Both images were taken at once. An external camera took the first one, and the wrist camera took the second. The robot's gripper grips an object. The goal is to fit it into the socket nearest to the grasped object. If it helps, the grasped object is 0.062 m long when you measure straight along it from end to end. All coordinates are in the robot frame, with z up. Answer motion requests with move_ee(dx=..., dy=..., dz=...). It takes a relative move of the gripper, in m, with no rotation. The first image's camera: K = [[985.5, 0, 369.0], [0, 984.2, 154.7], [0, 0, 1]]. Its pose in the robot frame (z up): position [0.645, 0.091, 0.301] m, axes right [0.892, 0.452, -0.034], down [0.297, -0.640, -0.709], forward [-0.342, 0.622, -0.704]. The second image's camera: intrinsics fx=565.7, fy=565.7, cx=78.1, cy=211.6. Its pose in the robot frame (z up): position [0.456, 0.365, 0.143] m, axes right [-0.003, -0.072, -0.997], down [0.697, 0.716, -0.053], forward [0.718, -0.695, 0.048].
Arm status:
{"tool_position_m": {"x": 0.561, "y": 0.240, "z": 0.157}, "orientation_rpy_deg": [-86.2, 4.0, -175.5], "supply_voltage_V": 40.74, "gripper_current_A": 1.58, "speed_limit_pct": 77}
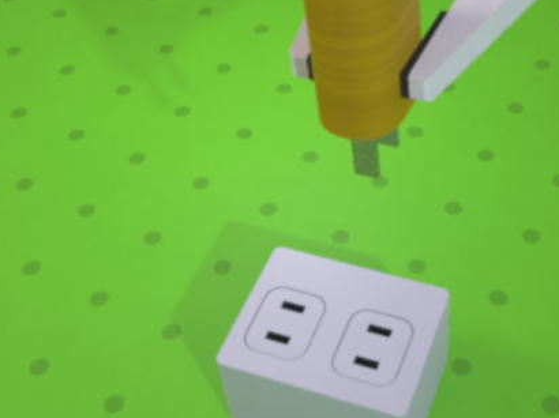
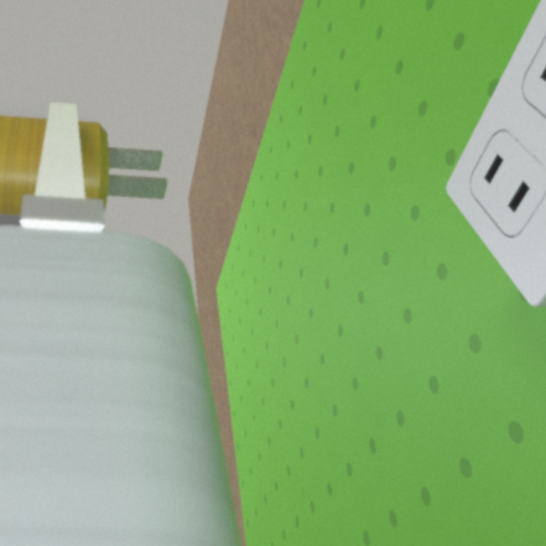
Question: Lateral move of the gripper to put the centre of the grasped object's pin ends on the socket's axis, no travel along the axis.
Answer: move_ee(dx=-0.006, dy=0.003, dz=0.000)
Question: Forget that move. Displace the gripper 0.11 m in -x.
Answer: move_ee(dx=-0.110, dy=0.000, dz=0.000)
